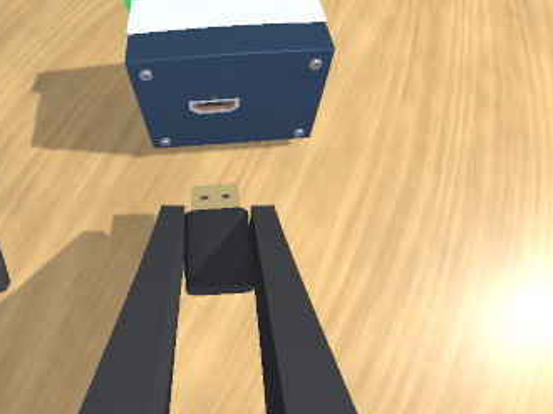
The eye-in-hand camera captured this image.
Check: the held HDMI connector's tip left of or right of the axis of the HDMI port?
Left
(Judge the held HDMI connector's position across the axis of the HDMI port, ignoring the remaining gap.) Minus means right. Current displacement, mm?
1 mm
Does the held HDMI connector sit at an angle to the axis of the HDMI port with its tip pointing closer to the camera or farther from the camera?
Farther
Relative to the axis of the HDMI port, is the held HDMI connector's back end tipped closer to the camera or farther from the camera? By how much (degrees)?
7° closer
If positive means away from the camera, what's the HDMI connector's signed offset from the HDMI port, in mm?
+2 mm
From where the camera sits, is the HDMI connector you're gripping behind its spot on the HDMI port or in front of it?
Behind
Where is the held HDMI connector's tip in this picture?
(215, 188)
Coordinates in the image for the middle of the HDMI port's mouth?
(214, 106)
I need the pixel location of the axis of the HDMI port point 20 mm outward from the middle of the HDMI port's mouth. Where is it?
(217, 158)
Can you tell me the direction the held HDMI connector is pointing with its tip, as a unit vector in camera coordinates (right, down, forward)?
[-0.05, -0.77, 0.63]
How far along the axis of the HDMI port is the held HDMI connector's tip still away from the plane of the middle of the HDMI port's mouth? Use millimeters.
29 mm
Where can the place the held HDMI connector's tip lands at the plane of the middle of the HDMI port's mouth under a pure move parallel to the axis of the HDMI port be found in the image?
(210, 109)
